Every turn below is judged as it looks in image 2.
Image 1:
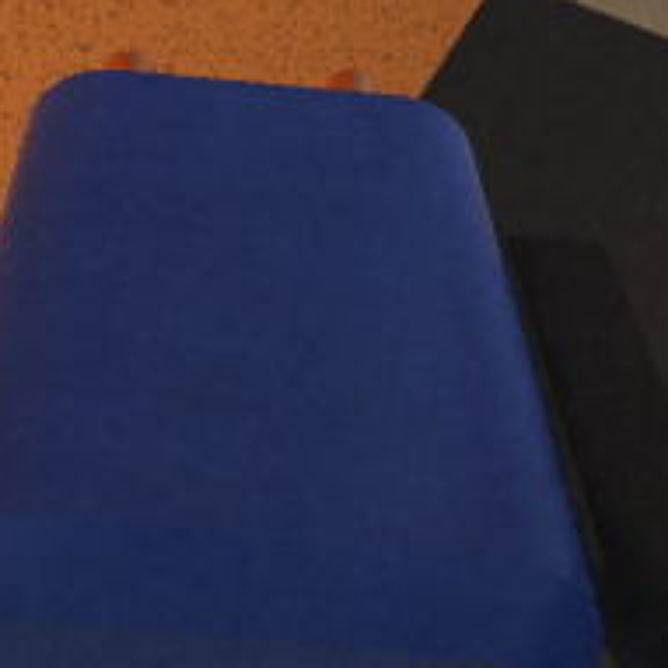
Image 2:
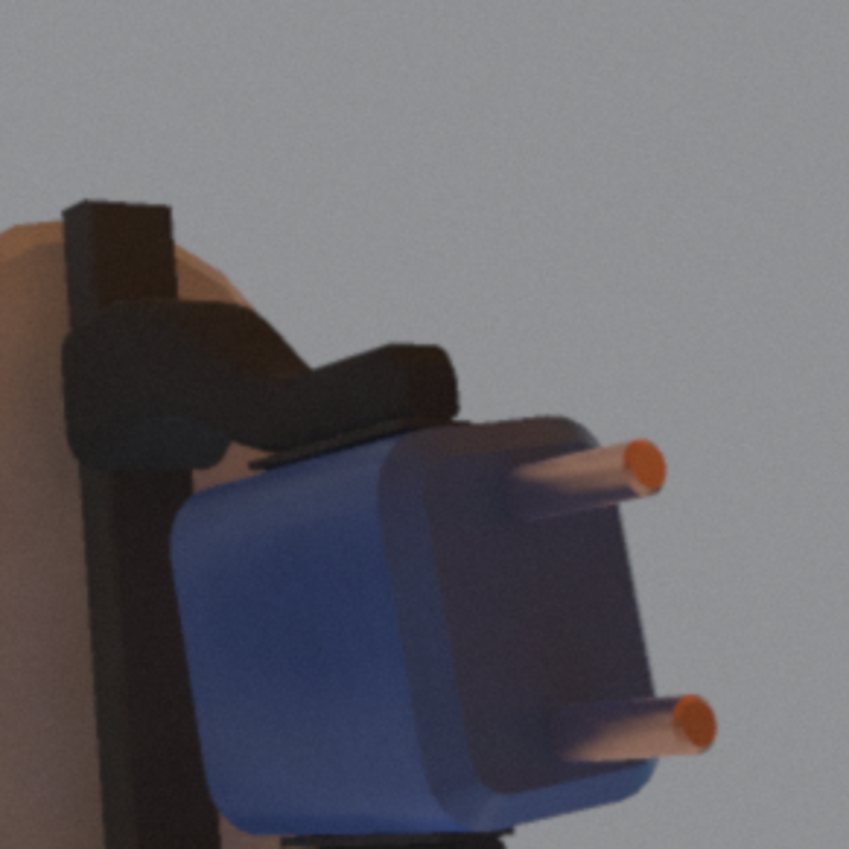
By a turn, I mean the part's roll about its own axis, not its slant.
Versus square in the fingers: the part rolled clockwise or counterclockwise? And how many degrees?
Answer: counterclockwise, 6 deg

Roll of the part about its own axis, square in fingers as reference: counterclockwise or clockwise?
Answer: counterclockwise
